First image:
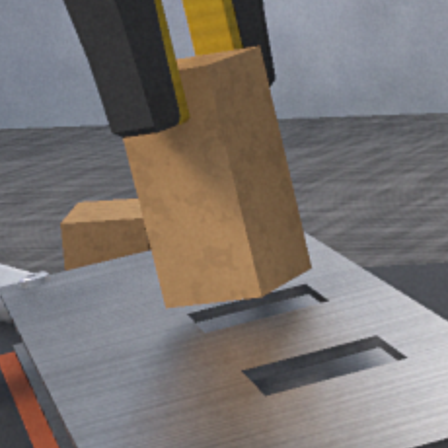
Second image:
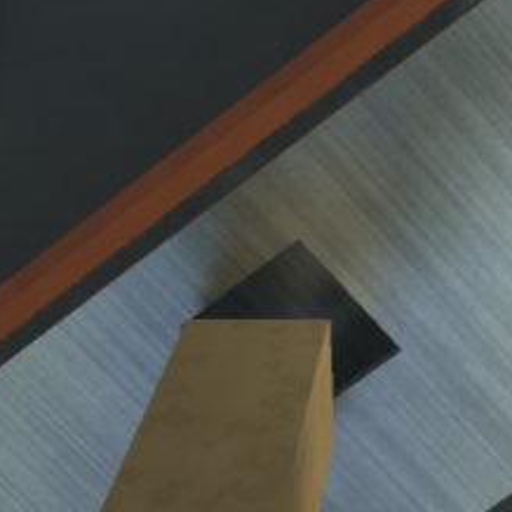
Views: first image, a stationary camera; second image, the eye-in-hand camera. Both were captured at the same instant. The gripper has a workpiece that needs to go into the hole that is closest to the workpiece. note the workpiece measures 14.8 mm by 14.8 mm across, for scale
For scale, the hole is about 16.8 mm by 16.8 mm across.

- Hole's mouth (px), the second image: (290, 339)
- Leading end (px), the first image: (240, 288)
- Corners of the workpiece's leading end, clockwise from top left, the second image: (186, 319), (329, 319), (334, 441), (196, 442)
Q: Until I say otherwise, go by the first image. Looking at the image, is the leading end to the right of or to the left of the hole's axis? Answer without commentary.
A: Left
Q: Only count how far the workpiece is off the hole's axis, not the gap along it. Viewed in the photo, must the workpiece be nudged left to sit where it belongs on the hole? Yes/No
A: No
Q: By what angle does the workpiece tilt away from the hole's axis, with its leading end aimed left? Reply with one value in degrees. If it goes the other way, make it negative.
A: 0
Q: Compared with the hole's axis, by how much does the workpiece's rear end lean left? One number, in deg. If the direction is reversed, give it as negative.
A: 0
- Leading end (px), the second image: (261, 381)
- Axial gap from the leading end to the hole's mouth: 2 mm
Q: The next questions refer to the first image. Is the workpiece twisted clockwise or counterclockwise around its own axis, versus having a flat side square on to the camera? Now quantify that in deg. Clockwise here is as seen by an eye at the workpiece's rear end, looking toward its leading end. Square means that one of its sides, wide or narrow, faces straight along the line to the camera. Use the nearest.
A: Clockwise, 31 deg
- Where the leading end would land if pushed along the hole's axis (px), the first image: (244, 304)
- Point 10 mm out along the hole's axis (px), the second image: (273, 395)
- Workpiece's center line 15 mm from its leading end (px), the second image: (231, 475)
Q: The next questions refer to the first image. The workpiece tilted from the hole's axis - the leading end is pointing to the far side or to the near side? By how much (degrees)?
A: 0 deg
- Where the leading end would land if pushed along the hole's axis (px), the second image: (266, 368)
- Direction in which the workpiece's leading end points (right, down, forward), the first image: [0.18, 0.95, 0.24]
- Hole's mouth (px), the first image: (257, 307)
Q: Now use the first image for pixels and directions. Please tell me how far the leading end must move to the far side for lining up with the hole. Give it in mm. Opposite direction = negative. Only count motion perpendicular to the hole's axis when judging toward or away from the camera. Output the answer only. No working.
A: -4
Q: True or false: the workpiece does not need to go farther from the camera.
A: True
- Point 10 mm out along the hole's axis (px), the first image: (239, 236)
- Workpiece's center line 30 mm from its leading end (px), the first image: (187, 72)
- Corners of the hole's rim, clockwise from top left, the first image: (186, 313), (305, 283), (329, 300), (204, 333)
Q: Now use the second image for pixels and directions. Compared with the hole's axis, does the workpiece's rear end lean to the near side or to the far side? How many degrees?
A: 0 deg
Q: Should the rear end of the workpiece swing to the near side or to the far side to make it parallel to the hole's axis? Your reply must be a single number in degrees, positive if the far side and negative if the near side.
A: 0
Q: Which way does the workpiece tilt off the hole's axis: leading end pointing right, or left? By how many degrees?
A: 0 deg
